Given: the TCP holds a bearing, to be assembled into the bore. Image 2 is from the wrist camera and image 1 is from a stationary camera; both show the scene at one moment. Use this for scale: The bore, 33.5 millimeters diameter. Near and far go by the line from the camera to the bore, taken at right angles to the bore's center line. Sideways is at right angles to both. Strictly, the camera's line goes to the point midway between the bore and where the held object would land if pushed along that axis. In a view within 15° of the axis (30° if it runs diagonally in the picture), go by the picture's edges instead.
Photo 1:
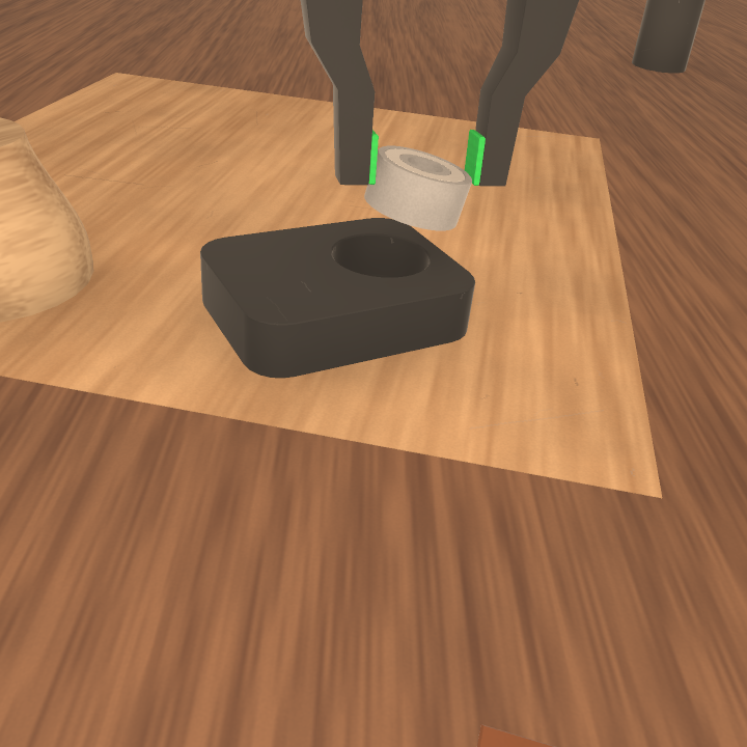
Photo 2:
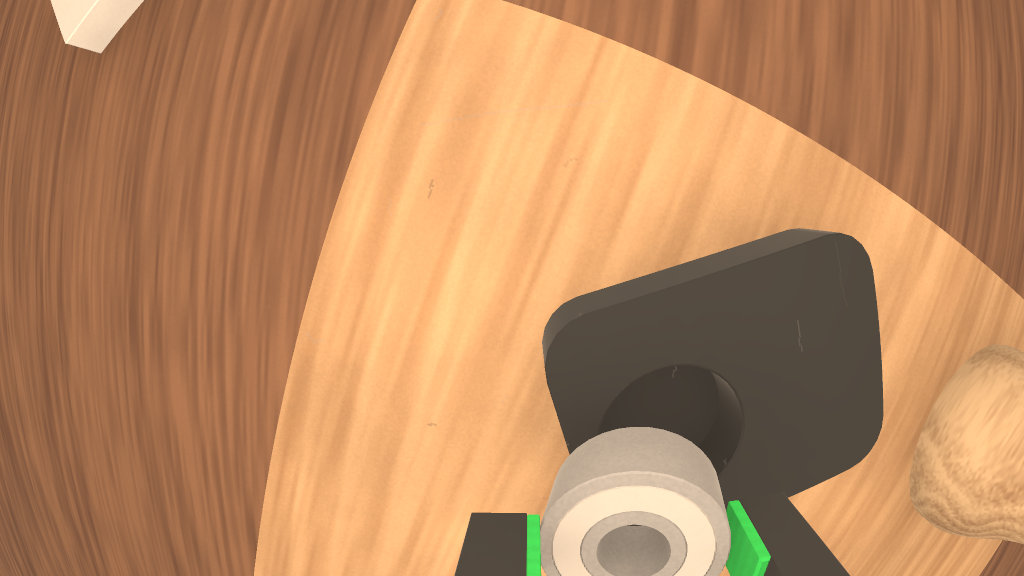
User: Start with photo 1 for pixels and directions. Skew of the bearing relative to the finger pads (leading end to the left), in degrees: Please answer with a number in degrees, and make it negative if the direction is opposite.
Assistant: 12

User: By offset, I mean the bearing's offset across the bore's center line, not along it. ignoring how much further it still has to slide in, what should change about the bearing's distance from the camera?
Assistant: make it closer

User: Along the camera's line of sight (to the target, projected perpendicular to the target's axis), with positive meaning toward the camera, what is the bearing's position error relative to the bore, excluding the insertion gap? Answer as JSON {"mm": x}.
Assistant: {"mm": -9}

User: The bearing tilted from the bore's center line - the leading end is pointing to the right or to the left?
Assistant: left

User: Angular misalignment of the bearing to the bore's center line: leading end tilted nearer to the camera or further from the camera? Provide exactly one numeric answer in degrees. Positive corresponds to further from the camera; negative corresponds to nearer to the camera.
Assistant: -4

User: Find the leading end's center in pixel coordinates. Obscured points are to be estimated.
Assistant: [410, 209]

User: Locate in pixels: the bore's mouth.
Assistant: [380, 254]

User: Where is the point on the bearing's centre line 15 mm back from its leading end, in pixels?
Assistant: [424, 167]

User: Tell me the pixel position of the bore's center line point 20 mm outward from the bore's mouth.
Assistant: [386, 199]

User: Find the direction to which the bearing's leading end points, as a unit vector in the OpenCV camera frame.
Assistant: [-0.28, 0.83, 0.49]

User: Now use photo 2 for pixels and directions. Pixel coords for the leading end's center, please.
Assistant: [635, 501]

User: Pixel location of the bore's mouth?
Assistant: [673, 438]

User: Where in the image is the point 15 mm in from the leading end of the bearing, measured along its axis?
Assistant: [633, 549]

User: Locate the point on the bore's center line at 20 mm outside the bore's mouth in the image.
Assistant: [701, 485]

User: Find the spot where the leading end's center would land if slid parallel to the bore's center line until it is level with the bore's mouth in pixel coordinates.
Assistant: [624, 467]

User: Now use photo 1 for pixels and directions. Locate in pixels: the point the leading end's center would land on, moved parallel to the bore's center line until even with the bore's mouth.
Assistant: [406, 245]
